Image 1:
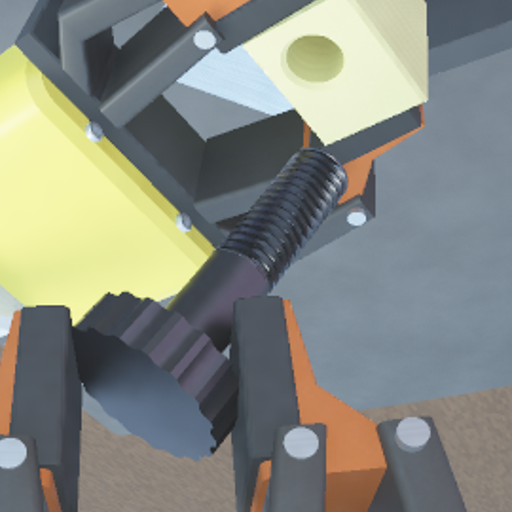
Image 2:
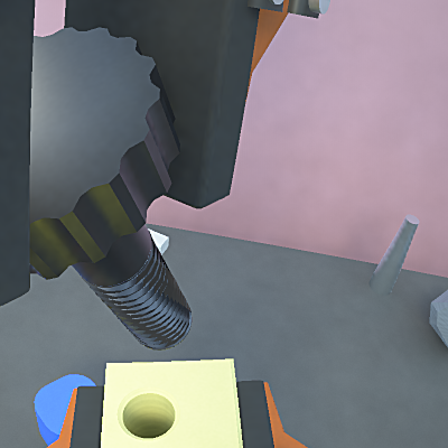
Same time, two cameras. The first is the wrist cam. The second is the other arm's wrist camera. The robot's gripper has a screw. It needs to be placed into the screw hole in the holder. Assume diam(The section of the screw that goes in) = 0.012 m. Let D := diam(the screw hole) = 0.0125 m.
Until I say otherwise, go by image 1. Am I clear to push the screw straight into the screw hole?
Not yet. Swing the screw's rear end 22 degrees right, pivoting on its tip. Shift the screw 5 mm left and 2 mm towards the camera. Then push it straight in.
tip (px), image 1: [321, 171]
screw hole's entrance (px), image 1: [314, 62]
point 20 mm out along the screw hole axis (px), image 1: [304, 124]
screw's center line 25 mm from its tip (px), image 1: [251, 260]
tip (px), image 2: [162, 322]
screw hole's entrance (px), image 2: [148, 413]
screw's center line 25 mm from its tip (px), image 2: [120, 261]
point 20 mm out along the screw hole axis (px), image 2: [143, 364]
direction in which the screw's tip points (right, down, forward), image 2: [0.31, 0.46, 0.83]
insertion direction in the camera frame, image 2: [0.09, 0.73, 0.68]
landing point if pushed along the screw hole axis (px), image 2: [166, 403]
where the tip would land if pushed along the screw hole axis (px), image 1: [335, 71]
